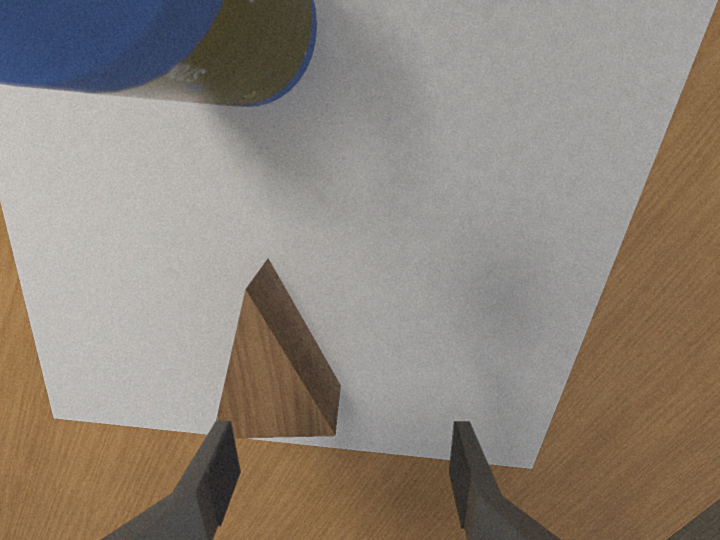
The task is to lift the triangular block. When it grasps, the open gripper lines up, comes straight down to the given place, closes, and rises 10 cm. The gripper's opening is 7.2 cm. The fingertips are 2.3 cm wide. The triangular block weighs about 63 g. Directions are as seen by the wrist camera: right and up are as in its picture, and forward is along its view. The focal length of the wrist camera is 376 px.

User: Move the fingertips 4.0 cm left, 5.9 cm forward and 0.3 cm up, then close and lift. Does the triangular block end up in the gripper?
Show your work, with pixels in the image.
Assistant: Open fingertips: (195, 385) and (340, 384)
Their height above the table: 3.5 cm
Way in: clear.
The fingers overlap it by 0.4 cm from their tips.
Width at the pads: 4.9 cm
Once gripped, the pads press on it about 20° from head-on.
Weight: about 63 g
Center of mass: (274, 368), 0.1 cm horizontally from the middle of where it's gripped
The pads can hold that.
Answer: Yes.

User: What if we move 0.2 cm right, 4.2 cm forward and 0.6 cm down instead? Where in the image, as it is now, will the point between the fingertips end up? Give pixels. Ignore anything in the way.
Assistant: (350, 417)

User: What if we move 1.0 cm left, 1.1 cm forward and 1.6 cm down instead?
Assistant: (317, 476)

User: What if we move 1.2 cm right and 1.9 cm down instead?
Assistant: (379, 503)

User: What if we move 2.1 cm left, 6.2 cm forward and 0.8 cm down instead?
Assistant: (305, 404)

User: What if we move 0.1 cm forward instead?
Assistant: (342, 445)

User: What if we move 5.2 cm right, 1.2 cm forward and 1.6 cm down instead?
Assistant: (486, 475)

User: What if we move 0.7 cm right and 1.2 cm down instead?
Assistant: (363, 481)
